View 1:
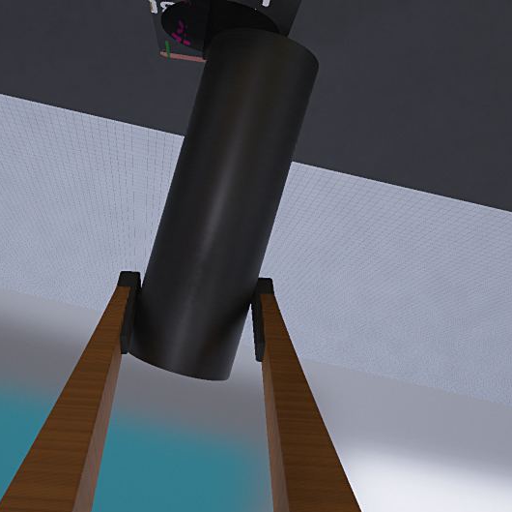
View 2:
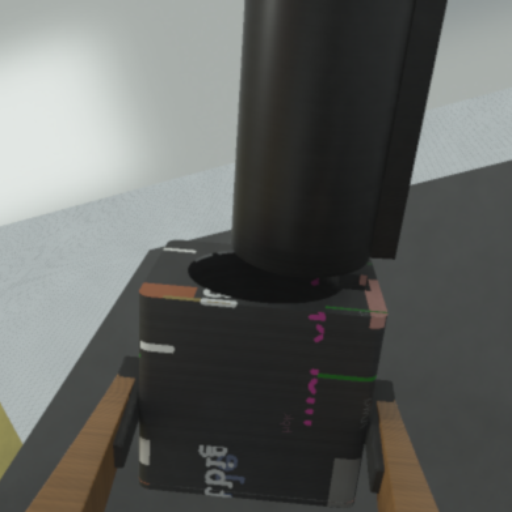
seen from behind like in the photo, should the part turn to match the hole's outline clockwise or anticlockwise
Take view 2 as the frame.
clockwise

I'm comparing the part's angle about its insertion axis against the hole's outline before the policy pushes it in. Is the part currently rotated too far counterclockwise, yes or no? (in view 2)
Yes.

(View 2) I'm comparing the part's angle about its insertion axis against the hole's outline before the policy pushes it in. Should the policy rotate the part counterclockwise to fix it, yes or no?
No.

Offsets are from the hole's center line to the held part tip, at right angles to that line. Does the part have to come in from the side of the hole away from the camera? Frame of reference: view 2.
Yes

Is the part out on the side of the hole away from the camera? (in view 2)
Yes

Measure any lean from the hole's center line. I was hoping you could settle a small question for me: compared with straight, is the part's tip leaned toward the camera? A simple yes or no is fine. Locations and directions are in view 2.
No

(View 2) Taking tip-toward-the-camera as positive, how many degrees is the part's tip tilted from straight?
-7 degrees

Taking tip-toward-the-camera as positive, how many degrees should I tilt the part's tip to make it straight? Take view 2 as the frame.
7 degrees

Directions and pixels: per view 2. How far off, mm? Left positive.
-8 mm

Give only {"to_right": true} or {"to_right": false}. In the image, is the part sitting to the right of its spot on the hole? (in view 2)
{"to_right": true}
